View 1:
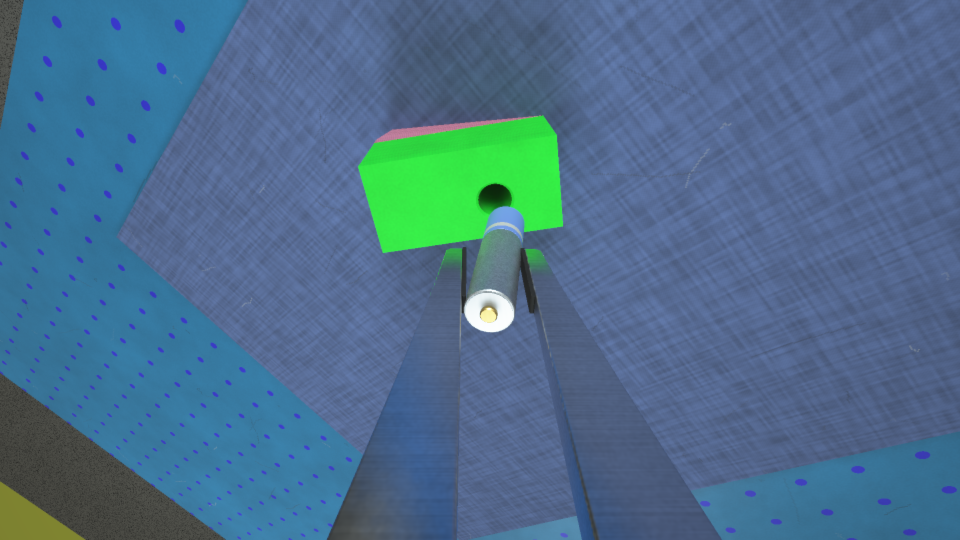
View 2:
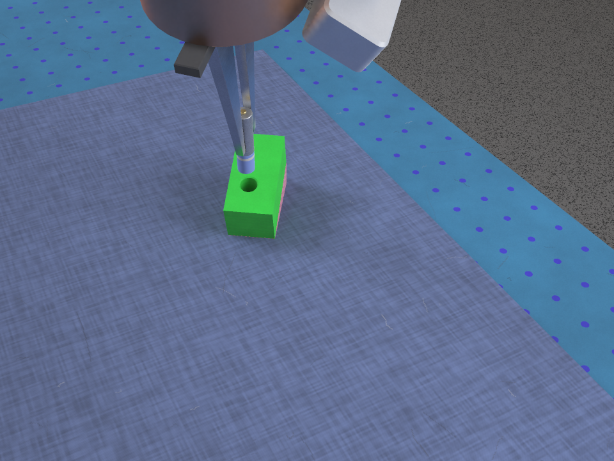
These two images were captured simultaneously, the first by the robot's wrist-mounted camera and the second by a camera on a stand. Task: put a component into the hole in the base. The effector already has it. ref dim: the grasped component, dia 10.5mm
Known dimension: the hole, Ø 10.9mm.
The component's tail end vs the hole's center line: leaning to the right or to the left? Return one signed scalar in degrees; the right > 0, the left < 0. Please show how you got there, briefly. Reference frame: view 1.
Tip at (506, 223)
30 mm back along its center line: (495, 277)
If it were straight, that would be at (515, 277)
The difference has a component of 19.6 px to the left
At about 4.41 px/mm, that's 19.6 / 4.41 = 4.4 mm
Its tail end leans asin(4.4 / 30) = 8° that way, so its tip points to the right
Answer: -8
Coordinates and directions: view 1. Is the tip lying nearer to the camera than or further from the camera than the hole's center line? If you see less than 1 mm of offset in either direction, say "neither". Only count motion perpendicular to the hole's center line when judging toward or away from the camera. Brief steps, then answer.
View 1: tip at (506, 223), hole at (495, 200)
View 2: tip at (246, 168), hole at (248, 184)
Let g be the gap along the axis, d the offset away from view 1's camera, and s the offset to the right in view 1
s ≈ 2.2 mm
In view 1 it looks 6.7 mm out along the axis: 0.37 g + 0.93 d - 0.02 s = 6.7
In view 2 it looks 9.7 mm out along the axis: 0.58 g + 0.19 d - 0.79 s = 9.7
Solving: g = 19.9 mm, d = -0.7 mm
Answer: neither
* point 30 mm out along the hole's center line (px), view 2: (244, 154)
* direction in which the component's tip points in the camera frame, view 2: [-0.02, 0.65, 0.76]
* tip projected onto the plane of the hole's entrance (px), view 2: (248, 187)
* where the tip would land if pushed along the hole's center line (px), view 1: (501, 198)
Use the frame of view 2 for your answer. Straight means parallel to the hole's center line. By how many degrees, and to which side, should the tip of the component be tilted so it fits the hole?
3° to the right
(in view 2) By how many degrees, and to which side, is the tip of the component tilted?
3° to the left
